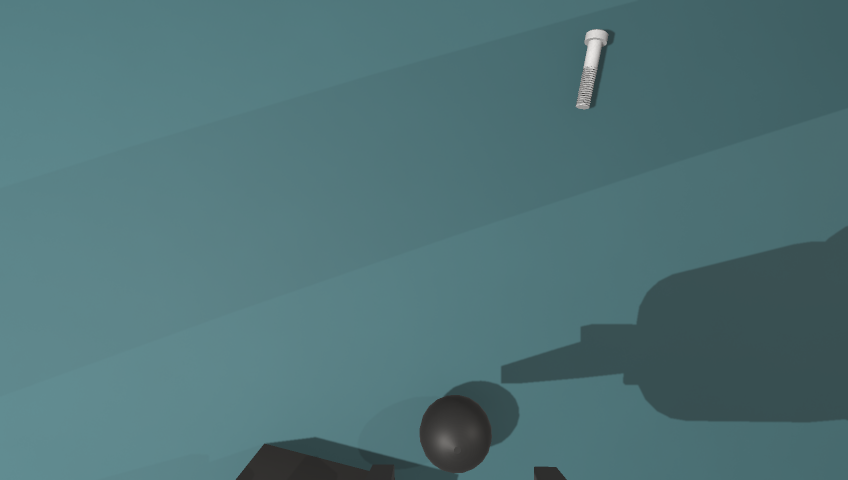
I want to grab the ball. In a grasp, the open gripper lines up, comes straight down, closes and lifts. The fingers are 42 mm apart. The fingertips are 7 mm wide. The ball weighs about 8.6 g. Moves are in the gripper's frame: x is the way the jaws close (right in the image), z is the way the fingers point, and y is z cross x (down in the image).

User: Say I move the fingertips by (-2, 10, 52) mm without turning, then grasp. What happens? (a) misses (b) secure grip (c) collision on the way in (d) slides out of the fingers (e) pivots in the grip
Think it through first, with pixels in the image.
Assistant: Open fingertips: (399, 430) and (500, 431)
Their height above the table: 16 mm
Way in: clear.
The fingers overlap it by 14 mm from their tips.
Width at the pads: 29 mm
Once gripped, the pads press on it about 10° from head-on.
Weight: about 8.6 g
Center of mass: (455, 432), 1 mm horizontally from the middle of where it's gripped
The pads can hold that.
Answer: b

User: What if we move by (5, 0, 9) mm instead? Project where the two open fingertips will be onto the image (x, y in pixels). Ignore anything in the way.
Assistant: (413, 459) and (544, 461)

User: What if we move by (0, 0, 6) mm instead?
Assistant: (395, 464) and (529, 465)
